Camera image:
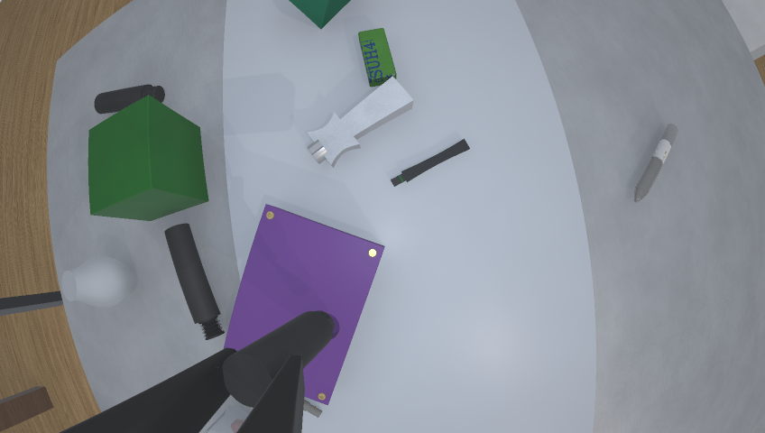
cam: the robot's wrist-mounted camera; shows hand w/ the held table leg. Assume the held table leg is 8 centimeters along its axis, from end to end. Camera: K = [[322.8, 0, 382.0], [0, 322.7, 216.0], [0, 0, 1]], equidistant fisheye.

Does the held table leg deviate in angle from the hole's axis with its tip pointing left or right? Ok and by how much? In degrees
right, 6.9 degrees
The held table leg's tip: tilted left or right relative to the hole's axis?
right
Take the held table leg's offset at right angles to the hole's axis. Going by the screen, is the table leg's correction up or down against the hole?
The correction is down on the screen.
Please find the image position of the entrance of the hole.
x=325, y=326
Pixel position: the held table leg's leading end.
x=320, y=324
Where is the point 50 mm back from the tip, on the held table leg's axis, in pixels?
x=283, y=353
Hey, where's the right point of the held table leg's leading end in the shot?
x=333, y=325
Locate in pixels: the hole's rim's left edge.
x=311, y=326
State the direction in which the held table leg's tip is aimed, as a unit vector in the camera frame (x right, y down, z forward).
[0.13, 0.07, 0.99]
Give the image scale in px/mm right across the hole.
1.7
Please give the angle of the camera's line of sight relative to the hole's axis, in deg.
18.8 degrees
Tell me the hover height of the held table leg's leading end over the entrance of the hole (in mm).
11.7 mm
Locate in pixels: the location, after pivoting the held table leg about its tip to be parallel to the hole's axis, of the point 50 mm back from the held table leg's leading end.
x=297, y=354
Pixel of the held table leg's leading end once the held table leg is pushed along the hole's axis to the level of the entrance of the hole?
x=324, y=319
